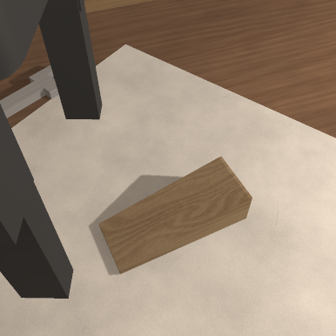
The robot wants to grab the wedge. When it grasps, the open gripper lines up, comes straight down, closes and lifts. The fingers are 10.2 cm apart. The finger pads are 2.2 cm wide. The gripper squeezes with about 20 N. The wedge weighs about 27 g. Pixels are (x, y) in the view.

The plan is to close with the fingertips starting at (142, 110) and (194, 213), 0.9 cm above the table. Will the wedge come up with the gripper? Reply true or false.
false
